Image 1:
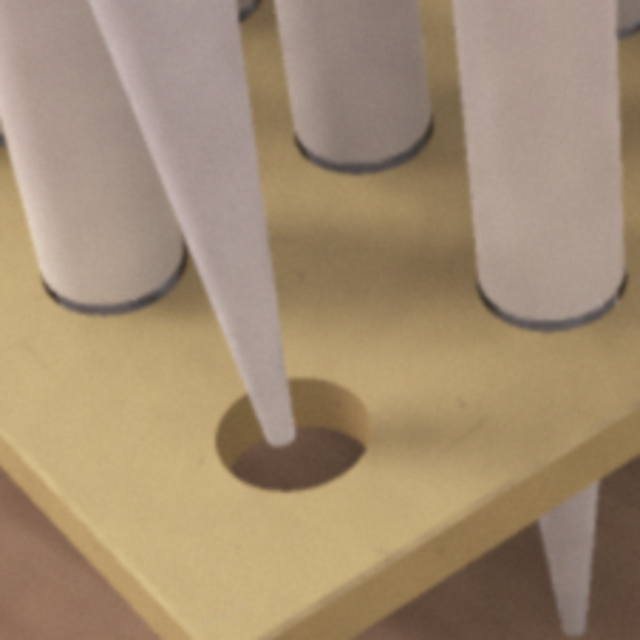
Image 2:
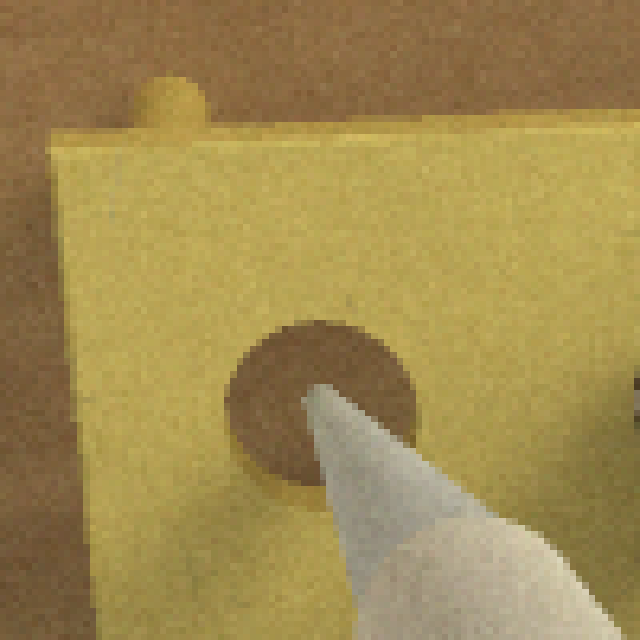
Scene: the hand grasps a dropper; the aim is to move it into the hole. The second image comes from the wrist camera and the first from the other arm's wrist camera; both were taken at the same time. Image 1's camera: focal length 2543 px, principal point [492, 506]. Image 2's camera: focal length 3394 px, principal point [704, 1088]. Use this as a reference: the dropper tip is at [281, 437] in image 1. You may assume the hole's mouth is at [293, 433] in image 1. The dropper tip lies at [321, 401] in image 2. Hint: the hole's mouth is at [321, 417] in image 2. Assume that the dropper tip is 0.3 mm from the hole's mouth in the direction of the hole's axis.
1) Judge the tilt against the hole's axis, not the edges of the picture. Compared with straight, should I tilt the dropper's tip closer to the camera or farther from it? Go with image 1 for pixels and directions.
Farther from the camera.
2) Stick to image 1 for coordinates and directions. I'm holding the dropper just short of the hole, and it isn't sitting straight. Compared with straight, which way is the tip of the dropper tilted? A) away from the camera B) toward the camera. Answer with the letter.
B
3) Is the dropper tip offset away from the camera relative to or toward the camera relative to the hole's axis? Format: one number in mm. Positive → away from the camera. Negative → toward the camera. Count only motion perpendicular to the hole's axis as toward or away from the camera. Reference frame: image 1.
-0.4
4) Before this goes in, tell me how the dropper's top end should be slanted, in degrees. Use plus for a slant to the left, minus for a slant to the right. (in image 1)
-4°
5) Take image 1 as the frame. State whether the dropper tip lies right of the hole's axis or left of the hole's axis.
left
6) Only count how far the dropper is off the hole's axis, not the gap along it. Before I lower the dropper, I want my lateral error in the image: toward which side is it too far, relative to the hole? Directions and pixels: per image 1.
The left.
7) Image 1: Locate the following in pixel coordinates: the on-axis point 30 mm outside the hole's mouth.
[234, 103]
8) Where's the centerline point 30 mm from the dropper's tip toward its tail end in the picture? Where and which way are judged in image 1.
[184, 75]
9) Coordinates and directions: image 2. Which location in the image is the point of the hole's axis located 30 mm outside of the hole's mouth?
[332, 573]
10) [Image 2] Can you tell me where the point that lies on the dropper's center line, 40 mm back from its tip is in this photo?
[461, 614]
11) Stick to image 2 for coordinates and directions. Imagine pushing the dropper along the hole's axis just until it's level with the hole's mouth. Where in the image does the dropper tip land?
[321, 400]
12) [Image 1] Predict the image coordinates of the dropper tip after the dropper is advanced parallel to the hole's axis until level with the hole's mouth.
[281, 440]
